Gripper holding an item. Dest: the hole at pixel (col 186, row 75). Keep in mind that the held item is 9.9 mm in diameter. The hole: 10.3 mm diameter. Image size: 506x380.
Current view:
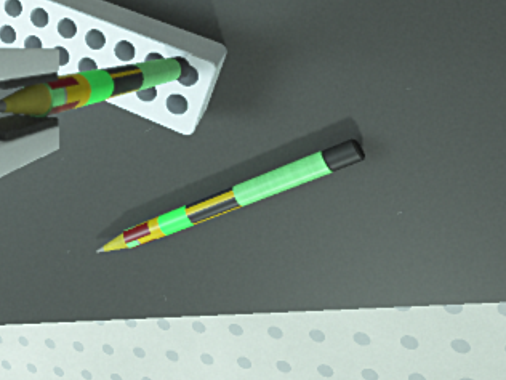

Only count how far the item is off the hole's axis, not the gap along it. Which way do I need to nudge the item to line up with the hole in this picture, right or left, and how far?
Right, 3 mm

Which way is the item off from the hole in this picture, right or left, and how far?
Left, 3 mm

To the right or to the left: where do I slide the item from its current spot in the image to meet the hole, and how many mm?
To the right, 3 mm

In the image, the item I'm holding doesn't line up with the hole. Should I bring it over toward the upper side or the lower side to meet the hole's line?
lower

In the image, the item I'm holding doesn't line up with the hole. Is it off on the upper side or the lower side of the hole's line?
upper

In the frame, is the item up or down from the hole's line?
It's up from the line in the frame.

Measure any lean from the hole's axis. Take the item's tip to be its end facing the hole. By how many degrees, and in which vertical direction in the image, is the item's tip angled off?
14° down

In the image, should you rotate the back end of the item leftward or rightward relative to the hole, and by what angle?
Rightward, 4°
